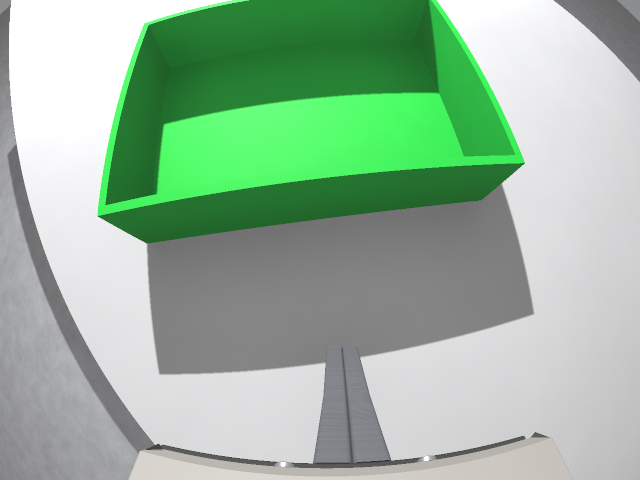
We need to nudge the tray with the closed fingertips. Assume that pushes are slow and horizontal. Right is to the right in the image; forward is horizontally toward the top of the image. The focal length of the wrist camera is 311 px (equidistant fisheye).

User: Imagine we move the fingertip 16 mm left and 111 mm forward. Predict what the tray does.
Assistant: It slides along with almost no turn.

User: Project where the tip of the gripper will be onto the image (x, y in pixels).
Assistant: (305, 118)

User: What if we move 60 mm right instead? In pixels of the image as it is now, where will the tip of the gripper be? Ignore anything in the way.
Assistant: (475, 344)

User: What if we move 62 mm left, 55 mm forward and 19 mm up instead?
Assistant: (187, 208)

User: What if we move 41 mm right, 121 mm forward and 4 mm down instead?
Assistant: (410, 114)

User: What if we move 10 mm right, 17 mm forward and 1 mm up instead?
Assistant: (365, 312)

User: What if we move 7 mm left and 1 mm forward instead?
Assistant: (323, 352)
